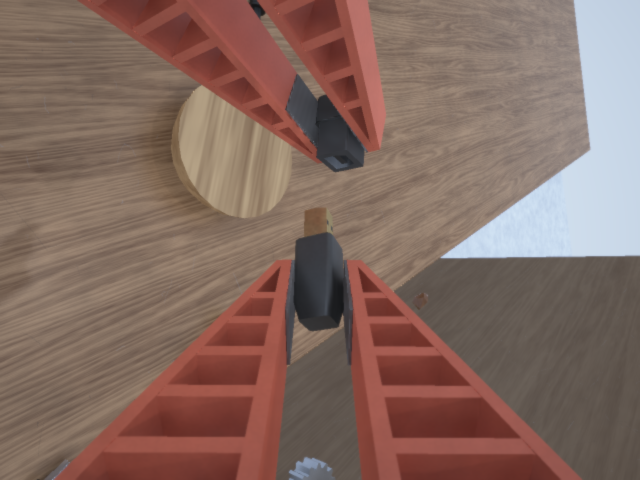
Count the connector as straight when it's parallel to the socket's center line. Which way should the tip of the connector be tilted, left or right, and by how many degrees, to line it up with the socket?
Right, 5 degrees

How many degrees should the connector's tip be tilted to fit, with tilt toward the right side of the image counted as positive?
5°

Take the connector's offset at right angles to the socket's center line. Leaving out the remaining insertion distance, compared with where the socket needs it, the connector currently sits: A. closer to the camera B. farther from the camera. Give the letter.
A

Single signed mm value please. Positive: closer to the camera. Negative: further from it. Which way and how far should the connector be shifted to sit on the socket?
-2.8

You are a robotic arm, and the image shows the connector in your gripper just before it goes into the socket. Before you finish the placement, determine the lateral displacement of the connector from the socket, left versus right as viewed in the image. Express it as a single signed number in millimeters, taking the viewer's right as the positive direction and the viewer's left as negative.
-5.3 mm

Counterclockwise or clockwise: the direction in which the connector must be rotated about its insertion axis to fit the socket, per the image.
counterclockwise

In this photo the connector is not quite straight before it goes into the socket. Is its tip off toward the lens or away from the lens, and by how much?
Away from the lens, 16°

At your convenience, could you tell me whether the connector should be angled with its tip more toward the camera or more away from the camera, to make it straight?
Toward
